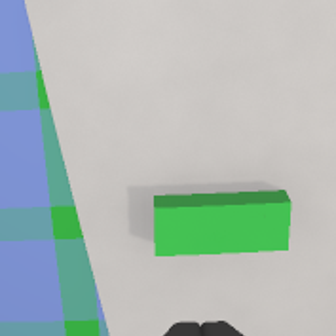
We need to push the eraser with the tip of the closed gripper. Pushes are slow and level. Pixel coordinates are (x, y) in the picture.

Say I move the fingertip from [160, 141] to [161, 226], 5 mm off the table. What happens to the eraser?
It slides, and turns counterclockwise by about 25° (seen from above).
